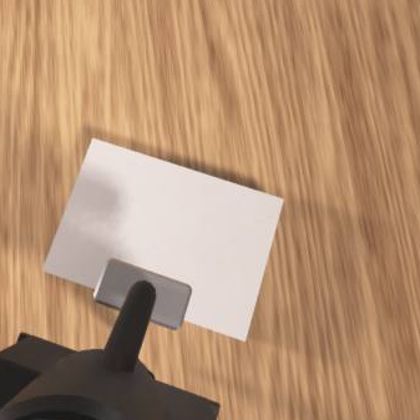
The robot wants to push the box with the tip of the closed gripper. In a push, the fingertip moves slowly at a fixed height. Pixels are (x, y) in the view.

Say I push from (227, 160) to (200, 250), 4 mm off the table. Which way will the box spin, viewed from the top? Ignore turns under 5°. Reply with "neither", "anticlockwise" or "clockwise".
clockwise
